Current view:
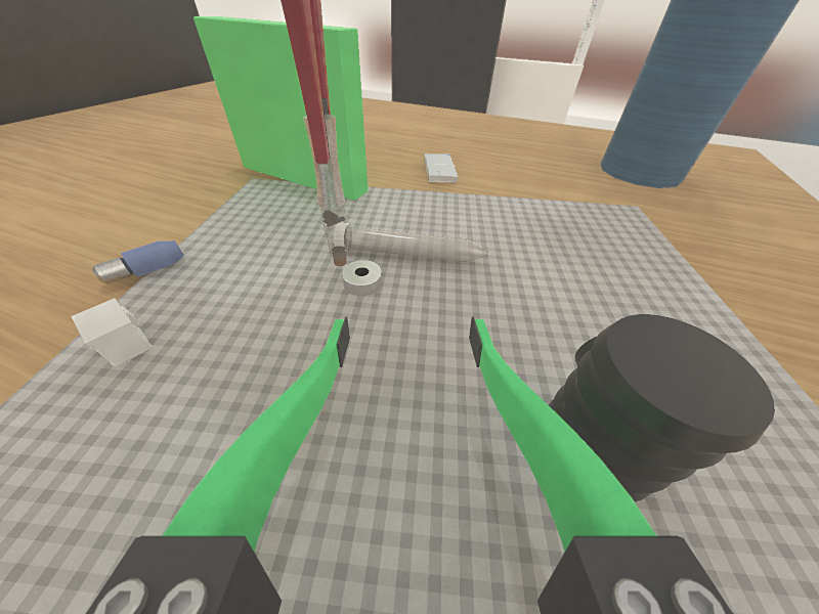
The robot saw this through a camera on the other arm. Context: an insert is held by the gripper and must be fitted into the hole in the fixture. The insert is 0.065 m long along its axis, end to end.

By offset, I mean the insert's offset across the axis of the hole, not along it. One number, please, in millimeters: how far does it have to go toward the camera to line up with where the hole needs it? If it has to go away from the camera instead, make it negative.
-1.9 mm

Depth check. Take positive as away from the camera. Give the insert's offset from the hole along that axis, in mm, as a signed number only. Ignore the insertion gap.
-1.9

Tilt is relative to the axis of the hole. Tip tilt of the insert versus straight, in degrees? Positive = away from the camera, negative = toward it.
-3.1°

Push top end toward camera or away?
toward

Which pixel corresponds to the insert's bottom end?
[340, 262]

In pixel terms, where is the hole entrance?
[361, 271]

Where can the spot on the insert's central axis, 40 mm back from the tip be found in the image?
[329, 183]

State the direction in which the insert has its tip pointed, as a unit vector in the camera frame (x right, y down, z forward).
[-0.03, 0.75, 0.67]

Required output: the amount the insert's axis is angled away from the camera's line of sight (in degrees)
56.8 deg

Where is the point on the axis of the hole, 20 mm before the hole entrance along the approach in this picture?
[358, 239]

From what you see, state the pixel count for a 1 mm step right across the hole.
1.9

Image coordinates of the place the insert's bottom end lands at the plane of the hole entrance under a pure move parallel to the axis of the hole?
[342, 276]

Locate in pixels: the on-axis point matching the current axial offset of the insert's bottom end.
[360, 258]
